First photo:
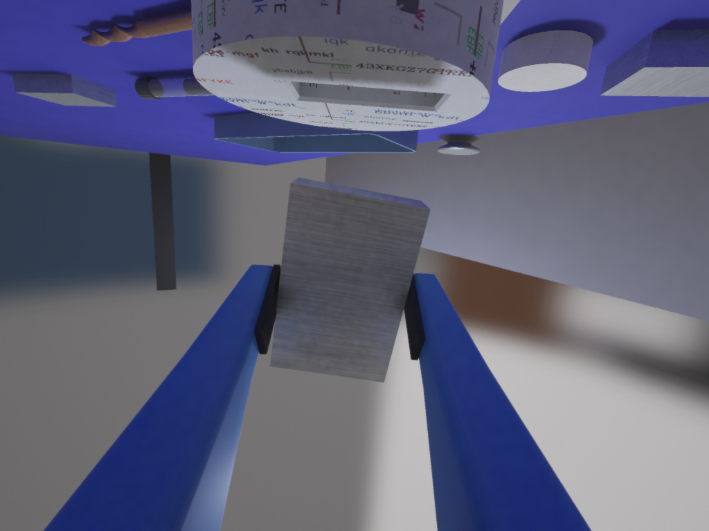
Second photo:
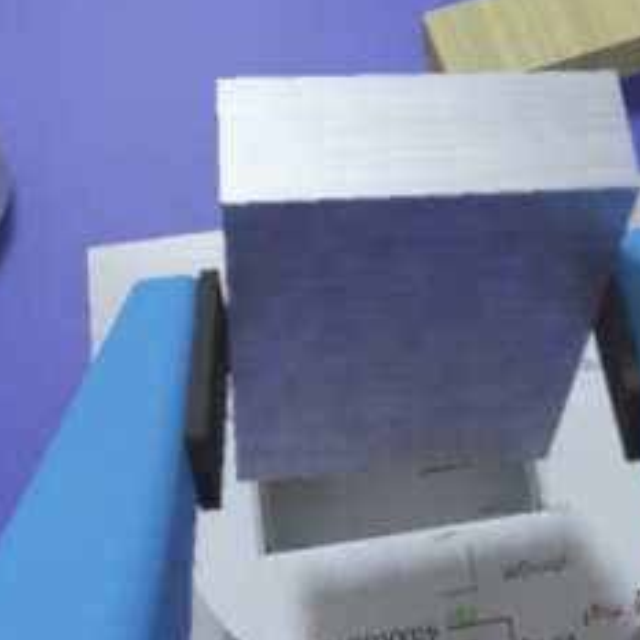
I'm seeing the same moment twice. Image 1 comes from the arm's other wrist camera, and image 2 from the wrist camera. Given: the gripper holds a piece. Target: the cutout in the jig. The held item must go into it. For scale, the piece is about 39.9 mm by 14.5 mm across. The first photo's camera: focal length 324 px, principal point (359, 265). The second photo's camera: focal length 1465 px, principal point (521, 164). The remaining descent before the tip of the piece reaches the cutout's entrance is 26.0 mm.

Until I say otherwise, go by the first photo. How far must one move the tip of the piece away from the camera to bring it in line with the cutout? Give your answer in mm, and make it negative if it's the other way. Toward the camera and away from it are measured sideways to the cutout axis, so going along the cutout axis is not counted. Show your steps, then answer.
The first photo: tip at (361, 192), cutout at (367, 97)
The second photo: tip at (390, 419), cutout at (398, 479)
Let g be the gap along the axis, d the offset away from the first photo's camera, and s the offset to the right in the first photo
s ≈ 0.3 mm
In the first photo it looks 25.4 mm out along the axis: 0.96 g + 0.26 d = 25.4
In the second photo it looks 7.7 mm out along the axis: 0.26 g + 0.97 d - 0.02 s = 7.7
Solving: g = 26.2 mm, d = 0.9 mm
Answer: -0.9
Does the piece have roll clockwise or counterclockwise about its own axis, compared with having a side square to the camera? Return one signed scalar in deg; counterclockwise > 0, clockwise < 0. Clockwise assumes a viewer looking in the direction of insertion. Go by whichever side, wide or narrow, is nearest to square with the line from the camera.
-3
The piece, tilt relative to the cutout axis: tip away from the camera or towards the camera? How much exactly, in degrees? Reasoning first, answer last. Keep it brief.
If it were straight, the piece would be seen about 89° from end-on
It's seen about 98° from end-on
Its tail end leans 98 - 89 = 9° away from the camera, so its tip points towards the camera
Answer: towards, 9 deg
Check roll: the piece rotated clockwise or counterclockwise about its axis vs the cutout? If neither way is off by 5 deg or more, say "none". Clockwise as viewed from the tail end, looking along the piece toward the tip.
none
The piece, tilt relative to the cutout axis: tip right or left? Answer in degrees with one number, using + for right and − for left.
6
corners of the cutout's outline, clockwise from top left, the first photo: (288, 82), (446, 95), (433, 110), (299, 99)
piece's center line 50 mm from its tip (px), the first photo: (334, 333)
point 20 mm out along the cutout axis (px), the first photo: (361, 171)
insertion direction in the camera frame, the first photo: [0.08, -0.97, -0.21]
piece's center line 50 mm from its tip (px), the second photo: (419, 204)
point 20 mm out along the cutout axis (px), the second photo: (394, 440)
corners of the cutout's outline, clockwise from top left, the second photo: (254, 449), (527, 408), (545, 509), (263, 554)
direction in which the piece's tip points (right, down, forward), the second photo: [-0.13, 0.59, 0.80]
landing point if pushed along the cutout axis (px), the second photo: (395, 472)
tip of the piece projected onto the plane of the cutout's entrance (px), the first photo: (368, 98)
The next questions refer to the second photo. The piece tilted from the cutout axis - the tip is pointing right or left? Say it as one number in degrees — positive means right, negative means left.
-6
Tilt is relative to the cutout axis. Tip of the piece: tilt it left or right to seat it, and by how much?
Right by 6°
